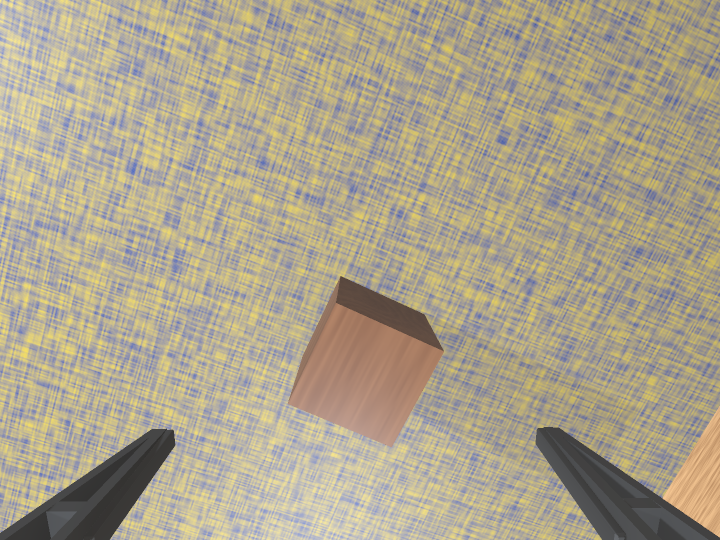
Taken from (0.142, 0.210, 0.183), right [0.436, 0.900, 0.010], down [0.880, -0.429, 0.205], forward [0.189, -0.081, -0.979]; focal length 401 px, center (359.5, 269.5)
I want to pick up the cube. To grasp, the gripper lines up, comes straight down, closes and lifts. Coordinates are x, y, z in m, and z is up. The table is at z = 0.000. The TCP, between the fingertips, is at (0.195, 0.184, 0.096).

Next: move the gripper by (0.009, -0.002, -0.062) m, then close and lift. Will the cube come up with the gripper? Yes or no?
Yes
